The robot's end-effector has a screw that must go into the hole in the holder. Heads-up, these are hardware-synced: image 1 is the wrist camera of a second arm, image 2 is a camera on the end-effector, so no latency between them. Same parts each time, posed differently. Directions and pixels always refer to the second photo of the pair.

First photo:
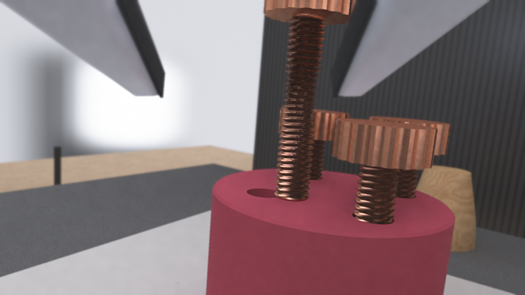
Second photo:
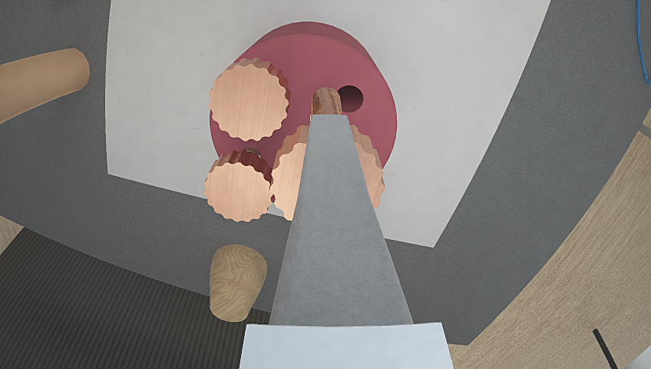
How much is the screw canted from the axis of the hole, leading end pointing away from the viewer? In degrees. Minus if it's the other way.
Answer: 0
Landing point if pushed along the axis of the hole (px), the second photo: (326, 99)
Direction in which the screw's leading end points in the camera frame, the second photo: [0.00, -0.53, 0.85]

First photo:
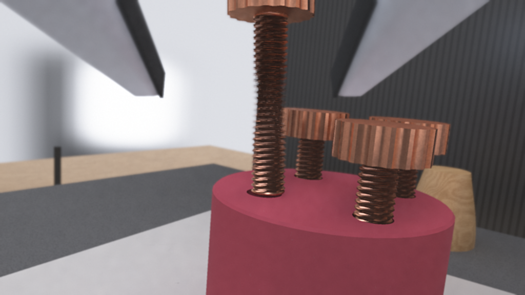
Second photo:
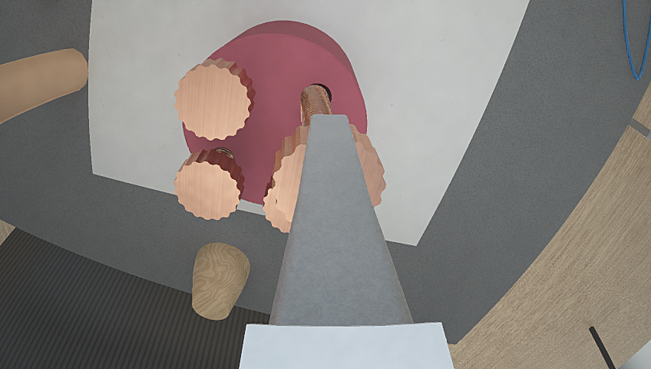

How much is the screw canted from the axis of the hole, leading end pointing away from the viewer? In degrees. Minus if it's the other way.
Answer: 0

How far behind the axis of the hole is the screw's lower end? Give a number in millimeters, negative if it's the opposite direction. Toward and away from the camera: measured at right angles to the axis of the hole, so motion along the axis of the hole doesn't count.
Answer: 0.0
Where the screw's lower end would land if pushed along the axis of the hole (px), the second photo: (313, 97)
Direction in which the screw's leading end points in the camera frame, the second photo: [-0.08, -0.54, 0.84]

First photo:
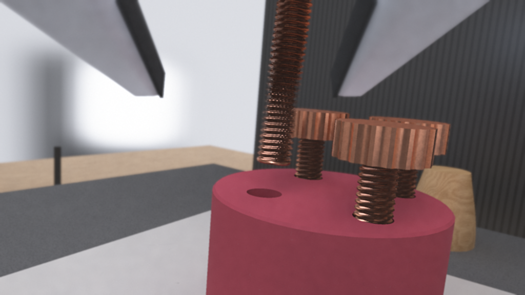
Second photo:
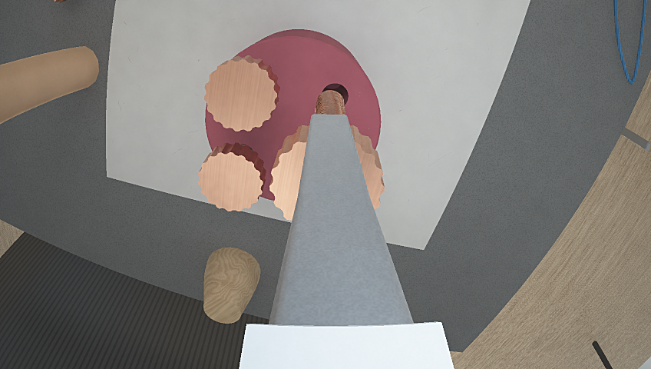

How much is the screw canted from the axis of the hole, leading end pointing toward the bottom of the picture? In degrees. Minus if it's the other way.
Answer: -2

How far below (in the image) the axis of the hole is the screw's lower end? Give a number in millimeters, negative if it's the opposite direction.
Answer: -0.1
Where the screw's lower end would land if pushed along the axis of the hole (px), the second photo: (329, 96)
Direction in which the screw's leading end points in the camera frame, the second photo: [0.02, -0.51, 0.86]

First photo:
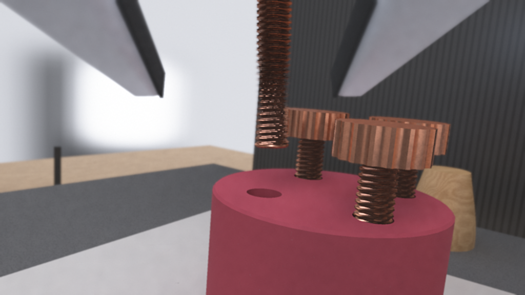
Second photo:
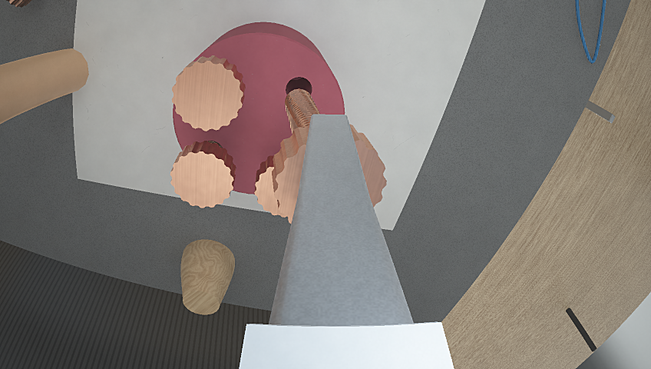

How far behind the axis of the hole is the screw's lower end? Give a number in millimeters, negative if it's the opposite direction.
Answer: 0.4
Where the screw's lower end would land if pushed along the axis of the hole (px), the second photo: (296, 90)
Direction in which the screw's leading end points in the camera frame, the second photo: [-0.19, -0.52, 0.84]

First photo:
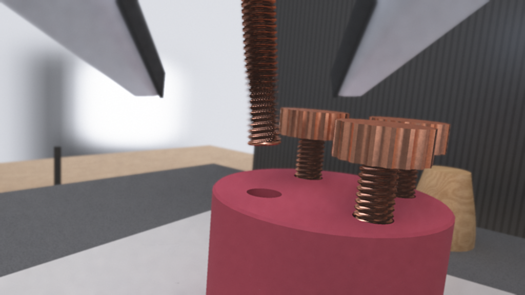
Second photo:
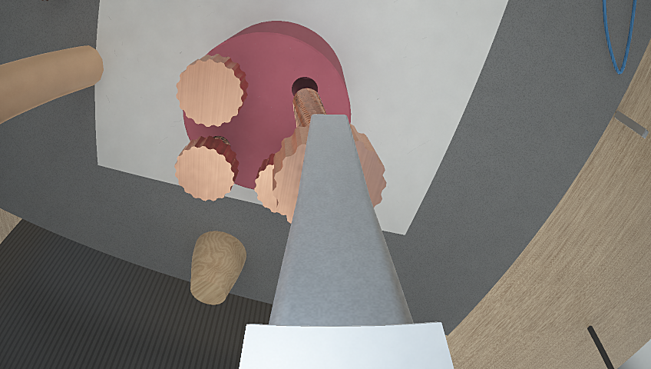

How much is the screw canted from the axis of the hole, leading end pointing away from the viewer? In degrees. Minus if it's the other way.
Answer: 1

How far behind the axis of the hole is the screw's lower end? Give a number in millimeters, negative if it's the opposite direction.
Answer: -0.5
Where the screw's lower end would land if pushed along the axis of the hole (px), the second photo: (307, 89)
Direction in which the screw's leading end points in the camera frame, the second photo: [-0.13, -0.52, 0.84]
